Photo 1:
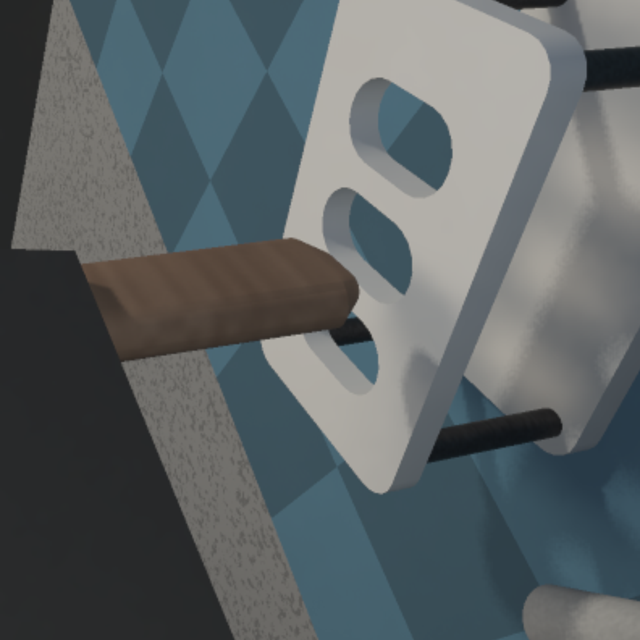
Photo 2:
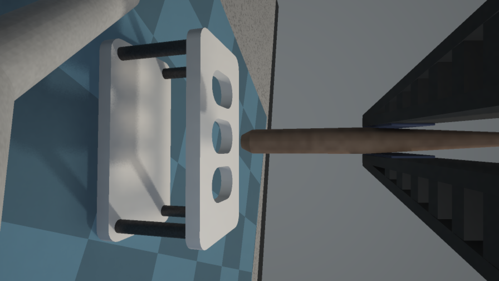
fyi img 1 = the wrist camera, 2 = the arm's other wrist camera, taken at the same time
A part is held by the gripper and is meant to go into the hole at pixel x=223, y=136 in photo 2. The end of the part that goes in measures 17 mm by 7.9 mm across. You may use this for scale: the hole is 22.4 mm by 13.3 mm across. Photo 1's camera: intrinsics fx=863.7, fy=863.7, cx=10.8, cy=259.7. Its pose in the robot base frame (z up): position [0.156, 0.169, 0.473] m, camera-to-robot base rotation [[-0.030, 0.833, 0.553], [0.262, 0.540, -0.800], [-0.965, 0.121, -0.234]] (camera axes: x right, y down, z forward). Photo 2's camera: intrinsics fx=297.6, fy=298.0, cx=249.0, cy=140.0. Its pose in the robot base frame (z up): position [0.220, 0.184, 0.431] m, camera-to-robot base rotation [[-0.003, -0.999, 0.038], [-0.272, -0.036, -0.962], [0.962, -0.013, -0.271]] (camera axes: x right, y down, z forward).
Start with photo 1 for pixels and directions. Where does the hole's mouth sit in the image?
(364, 244)

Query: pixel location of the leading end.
(337, 278)

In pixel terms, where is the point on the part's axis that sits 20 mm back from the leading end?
(207, 296)

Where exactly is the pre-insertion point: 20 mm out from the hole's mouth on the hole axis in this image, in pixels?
(247, 259)

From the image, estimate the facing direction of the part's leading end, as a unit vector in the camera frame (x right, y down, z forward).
[0.96, -0.12, 0.24]

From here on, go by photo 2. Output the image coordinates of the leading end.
(244, 141)

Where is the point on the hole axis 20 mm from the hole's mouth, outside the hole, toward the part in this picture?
(273, 135)

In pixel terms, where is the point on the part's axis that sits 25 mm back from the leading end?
(318, 140)

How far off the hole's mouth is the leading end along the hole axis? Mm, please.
12.0 mm

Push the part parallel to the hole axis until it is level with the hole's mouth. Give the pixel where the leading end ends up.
(212, 142)

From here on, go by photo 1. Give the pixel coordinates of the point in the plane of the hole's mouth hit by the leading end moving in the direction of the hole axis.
(410, 267)

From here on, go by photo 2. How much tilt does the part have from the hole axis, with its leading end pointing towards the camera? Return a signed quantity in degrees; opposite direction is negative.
0

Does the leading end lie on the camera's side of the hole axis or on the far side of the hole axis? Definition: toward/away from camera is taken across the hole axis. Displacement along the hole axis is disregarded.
Camera's side

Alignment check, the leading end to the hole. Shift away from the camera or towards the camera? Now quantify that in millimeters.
10.3 mm away
